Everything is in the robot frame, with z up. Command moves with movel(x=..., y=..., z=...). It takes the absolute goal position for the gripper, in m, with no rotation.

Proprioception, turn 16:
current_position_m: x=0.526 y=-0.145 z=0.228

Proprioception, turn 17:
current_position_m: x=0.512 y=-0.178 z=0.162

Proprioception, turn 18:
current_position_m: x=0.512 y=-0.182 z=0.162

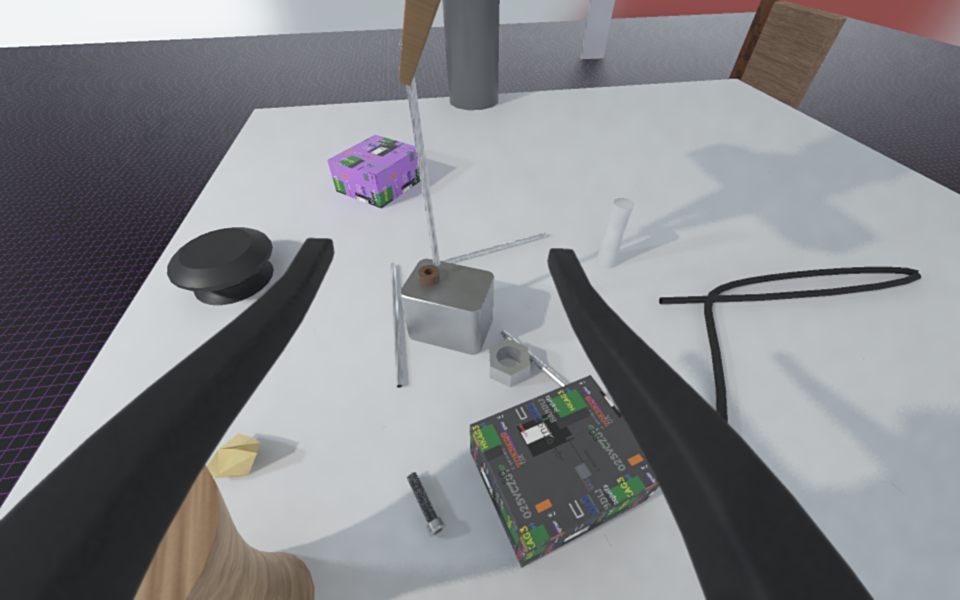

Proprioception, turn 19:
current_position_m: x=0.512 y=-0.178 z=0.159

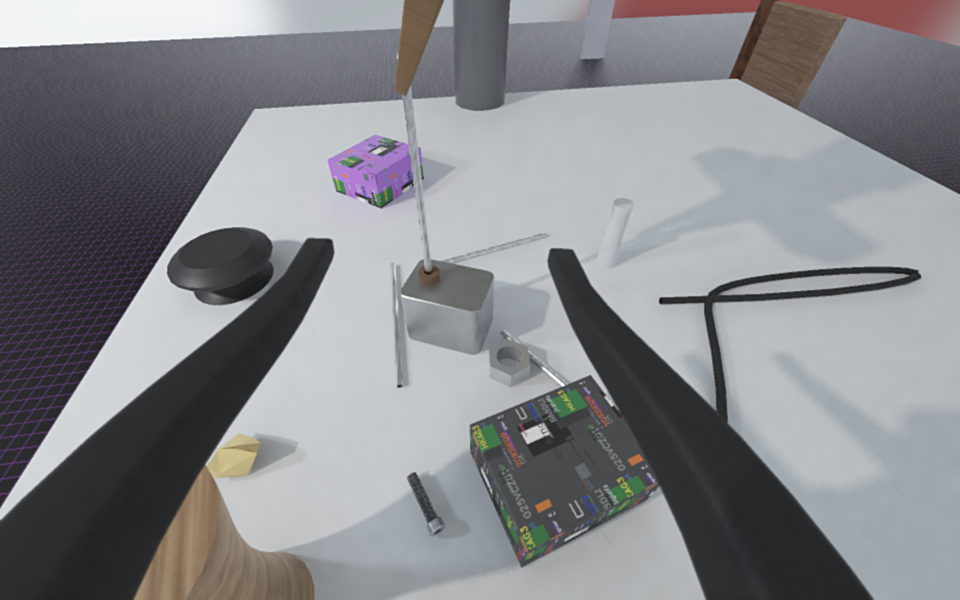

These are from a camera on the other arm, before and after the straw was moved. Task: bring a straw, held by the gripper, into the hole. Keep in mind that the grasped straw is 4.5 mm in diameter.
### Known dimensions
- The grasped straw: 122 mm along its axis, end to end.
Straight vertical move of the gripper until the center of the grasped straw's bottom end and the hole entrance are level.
movel(x=0.512, y=-0.178, z=0.157)

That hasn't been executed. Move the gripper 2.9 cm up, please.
movel(x=0.512, y=-0.178, z=0.188)
